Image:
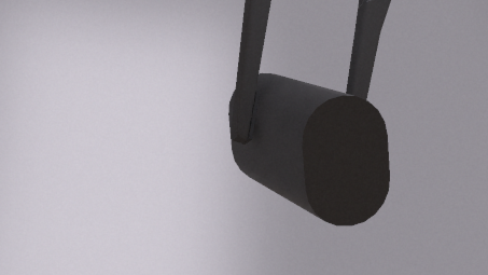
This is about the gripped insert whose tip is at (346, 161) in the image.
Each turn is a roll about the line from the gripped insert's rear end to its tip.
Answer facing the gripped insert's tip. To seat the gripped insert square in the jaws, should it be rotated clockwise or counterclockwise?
clockwise
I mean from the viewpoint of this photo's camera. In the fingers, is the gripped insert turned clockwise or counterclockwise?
counterclockwise
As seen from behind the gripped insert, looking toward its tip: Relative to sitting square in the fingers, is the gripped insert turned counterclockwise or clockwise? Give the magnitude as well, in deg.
clockwise, 23 degrees
